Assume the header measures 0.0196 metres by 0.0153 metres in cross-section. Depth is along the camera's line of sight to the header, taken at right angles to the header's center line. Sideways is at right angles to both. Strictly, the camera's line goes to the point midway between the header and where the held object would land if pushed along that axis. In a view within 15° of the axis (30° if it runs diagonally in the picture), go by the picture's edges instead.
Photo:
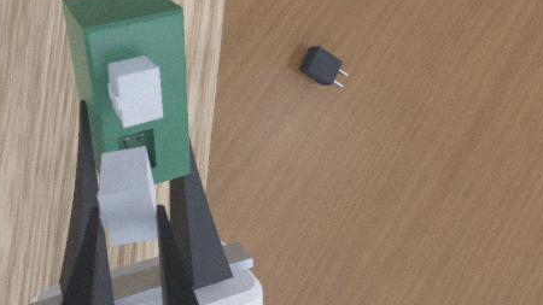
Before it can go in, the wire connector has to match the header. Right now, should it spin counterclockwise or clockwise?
clockwise
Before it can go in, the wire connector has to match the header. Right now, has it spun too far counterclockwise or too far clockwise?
counterclockwise
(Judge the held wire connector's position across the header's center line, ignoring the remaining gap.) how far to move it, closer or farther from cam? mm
farther, 17 mm
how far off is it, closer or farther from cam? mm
closer, 17 mm
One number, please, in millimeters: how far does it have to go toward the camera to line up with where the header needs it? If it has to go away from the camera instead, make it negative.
-17 mm
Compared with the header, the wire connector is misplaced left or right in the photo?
Left
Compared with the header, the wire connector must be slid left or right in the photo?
Right
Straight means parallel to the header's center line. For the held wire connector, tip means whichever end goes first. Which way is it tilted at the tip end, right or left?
right
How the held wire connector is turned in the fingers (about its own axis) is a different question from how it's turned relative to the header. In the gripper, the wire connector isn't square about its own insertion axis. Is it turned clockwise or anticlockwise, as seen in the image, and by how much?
anticlockwise, 10°
